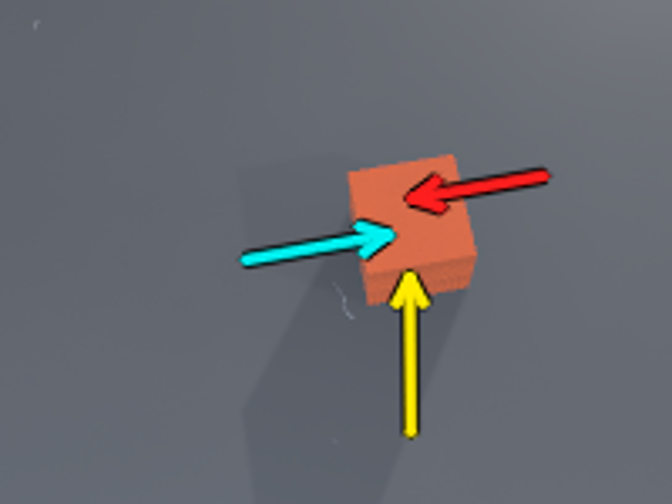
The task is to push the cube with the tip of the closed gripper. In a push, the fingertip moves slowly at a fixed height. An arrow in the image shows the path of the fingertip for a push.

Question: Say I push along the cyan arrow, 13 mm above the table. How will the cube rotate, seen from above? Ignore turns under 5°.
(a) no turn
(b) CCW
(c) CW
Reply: a
